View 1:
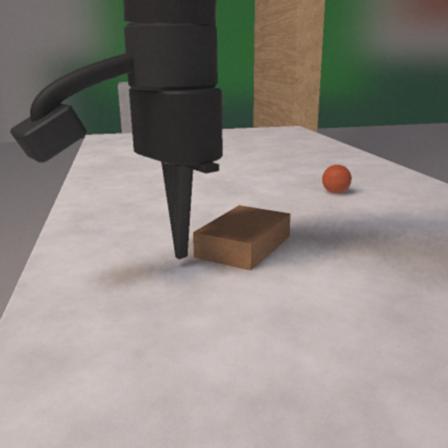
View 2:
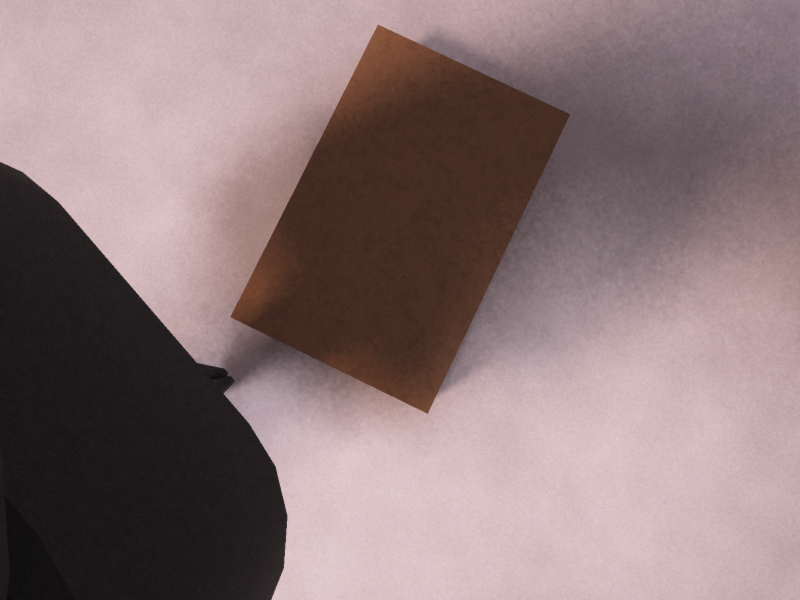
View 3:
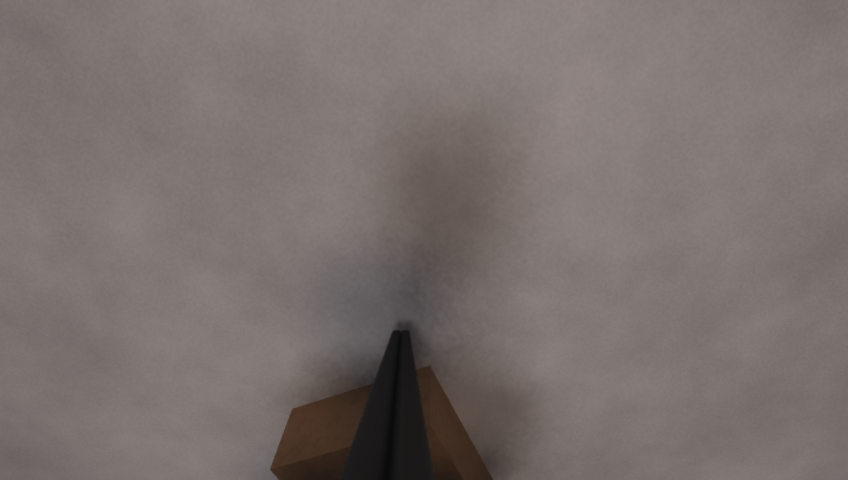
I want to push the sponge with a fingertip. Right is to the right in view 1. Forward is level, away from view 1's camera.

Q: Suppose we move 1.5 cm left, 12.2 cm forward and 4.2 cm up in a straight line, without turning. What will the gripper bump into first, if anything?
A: Nothing
